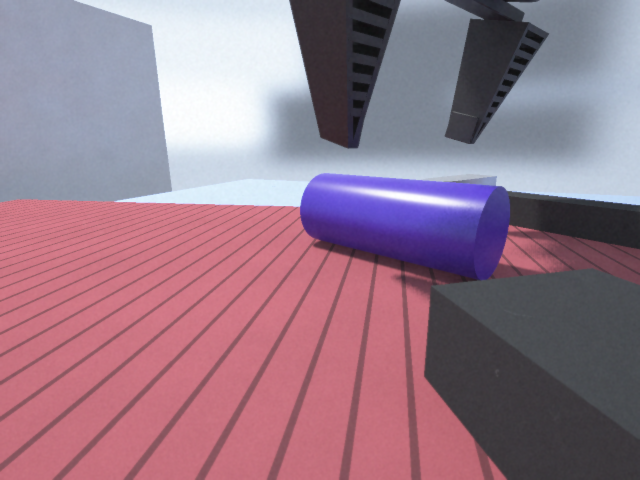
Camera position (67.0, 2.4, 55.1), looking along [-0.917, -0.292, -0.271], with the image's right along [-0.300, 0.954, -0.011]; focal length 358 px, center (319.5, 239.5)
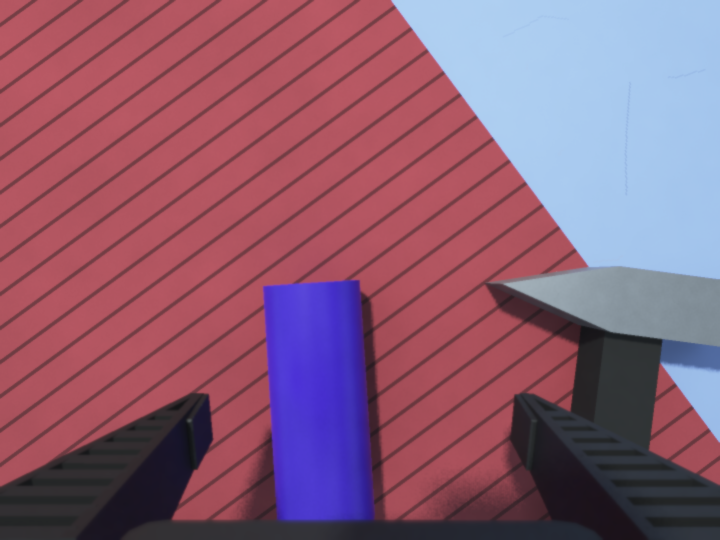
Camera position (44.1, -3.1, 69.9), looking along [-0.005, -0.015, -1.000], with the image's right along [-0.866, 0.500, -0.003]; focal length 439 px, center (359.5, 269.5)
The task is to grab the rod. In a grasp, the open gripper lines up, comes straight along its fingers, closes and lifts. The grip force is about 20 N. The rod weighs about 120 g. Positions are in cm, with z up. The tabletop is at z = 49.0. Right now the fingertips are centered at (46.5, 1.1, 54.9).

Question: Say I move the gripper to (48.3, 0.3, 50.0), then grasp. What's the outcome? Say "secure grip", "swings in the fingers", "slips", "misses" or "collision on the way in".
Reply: secure grip

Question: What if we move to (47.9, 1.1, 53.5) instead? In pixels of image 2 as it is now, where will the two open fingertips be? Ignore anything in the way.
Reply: (191, 423) and (465, 423)

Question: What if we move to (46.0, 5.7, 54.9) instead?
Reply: (290, 529) and (592, 530)

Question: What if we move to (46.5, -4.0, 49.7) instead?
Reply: (196, 284) and (417, 284)

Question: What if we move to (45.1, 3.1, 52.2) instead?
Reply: (289, 421) and (543, 421)
